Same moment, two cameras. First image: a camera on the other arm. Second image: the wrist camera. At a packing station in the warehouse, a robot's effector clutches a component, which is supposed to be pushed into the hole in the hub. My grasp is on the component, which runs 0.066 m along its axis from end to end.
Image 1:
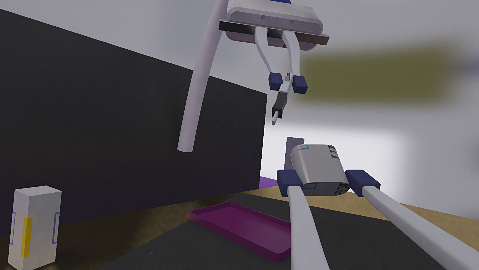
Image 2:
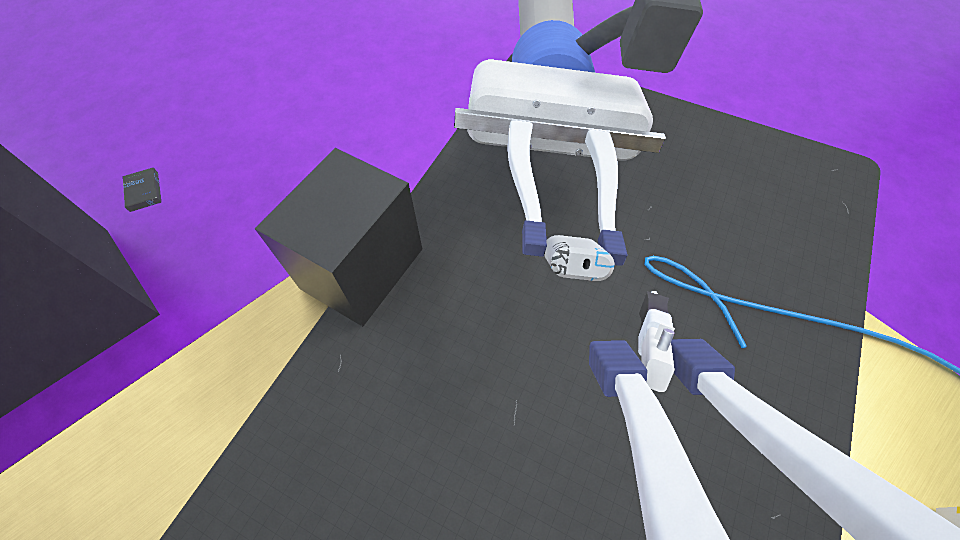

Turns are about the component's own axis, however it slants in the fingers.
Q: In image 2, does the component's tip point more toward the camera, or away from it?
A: Away

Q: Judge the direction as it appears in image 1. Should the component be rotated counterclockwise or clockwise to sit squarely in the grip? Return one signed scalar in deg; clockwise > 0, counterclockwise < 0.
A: 15

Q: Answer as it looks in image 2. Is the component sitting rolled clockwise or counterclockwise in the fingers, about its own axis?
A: Clockwise
